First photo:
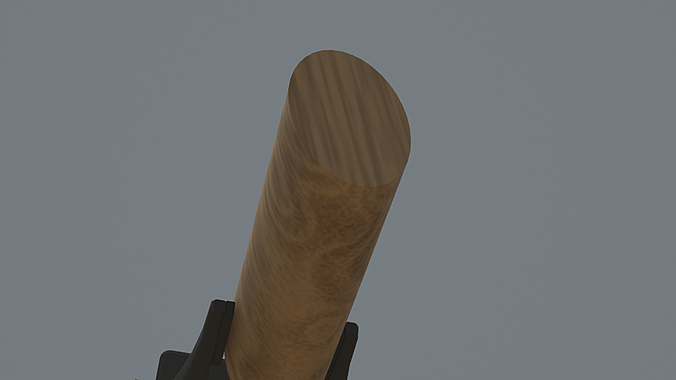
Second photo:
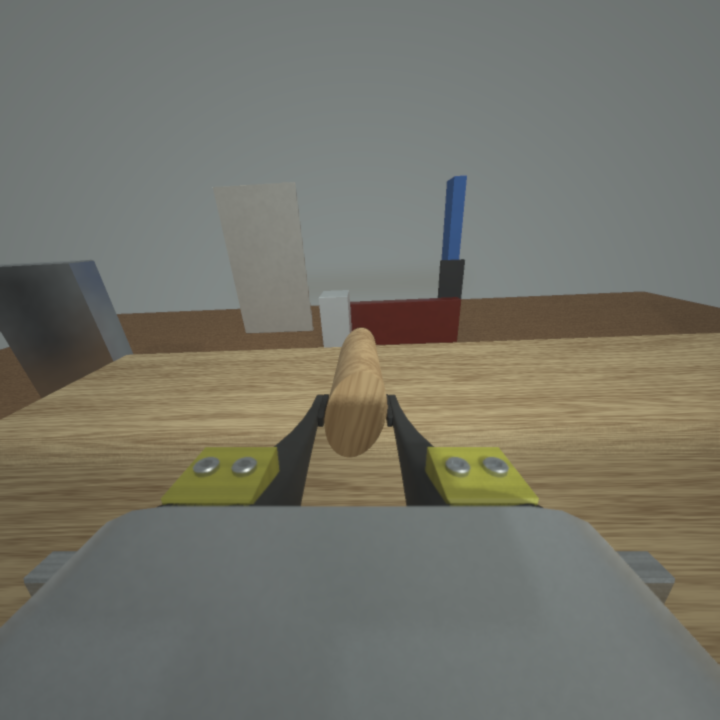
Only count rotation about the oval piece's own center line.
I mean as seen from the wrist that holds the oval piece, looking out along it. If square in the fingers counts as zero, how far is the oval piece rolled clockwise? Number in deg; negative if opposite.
13
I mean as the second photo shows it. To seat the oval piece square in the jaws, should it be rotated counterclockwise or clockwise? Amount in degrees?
13° counterclockwise
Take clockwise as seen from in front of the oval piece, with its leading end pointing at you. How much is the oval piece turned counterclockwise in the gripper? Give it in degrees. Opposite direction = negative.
13
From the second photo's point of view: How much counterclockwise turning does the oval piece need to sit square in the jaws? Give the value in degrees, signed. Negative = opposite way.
13
